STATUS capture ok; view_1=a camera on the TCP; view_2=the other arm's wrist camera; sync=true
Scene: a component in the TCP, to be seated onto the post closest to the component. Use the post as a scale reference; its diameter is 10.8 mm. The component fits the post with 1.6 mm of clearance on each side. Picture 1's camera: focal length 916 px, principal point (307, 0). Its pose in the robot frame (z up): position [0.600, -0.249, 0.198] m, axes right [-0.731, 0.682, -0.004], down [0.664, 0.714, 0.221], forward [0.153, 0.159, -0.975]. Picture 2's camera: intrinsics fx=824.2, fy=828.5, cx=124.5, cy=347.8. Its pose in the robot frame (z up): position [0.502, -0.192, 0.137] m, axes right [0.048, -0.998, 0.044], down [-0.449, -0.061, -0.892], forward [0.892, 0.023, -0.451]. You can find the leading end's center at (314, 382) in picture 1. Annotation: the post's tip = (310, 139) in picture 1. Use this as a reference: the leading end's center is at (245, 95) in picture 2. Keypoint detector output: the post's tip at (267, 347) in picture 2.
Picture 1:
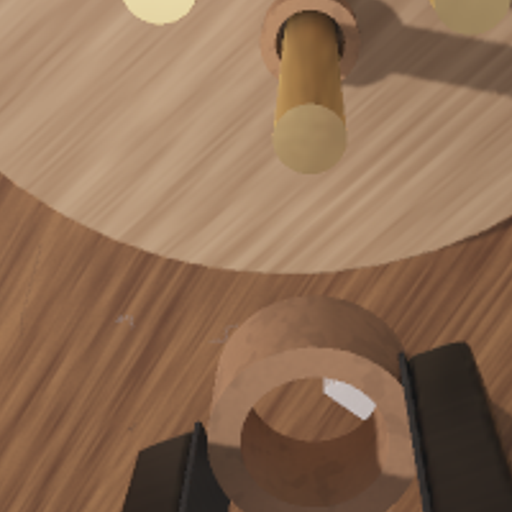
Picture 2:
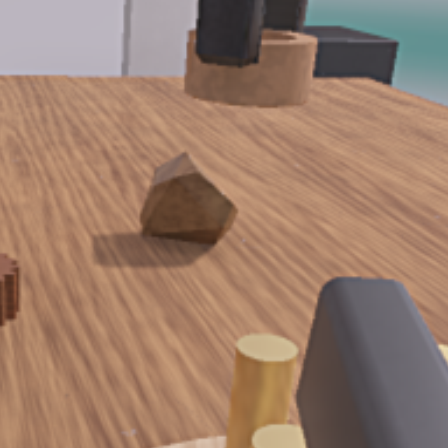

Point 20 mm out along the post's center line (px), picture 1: (309, 199)
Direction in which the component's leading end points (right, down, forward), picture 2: [-0.04, 0.89, 0.45]
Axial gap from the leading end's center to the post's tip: 42 mm
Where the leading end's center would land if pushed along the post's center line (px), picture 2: (220, 328)
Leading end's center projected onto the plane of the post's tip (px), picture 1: (313, 205)

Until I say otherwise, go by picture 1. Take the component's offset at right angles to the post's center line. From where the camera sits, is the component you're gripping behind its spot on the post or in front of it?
Behind

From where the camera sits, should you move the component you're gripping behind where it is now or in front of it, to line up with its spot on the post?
In front

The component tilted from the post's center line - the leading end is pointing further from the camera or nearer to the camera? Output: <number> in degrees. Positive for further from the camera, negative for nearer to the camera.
0.2
